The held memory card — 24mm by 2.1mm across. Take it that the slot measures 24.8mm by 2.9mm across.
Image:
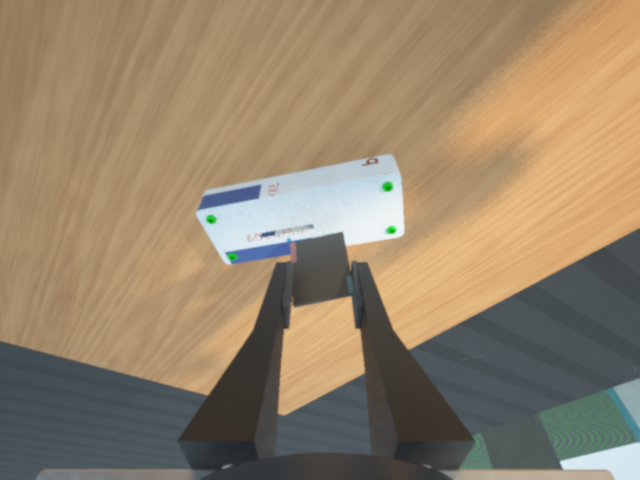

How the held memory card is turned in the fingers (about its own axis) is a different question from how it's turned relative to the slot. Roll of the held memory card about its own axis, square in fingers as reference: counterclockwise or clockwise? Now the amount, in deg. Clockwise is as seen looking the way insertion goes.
14 degrees counterclockwise

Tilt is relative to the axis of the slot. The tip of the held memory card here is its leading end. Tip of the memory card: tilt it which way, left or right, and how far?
4° to the right

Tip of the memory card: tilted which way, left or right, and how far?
4° to the left

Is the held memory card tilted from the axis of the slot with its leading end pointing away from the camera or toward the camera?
Toward

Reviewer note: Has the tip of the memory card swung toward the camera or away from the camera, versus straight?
The tip has swung 4° toward the camera.

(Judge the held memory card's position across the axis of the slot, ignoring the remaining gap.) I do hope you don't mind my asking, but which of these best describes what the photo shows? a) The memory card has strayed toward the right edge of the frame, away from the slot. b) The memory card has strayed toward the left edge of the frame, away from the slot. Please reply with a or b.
a
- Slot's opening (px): (286, 231)
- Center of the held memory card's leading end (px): (316, 238)
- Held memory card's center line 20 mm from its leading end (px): (320, 275)
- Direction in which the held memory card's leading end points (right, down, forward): [-0.08, -0.75, 0.66]
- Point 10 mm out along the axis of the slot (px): (284, 247)
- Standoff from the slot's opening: 3.8 mm
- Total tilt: 6 degrees
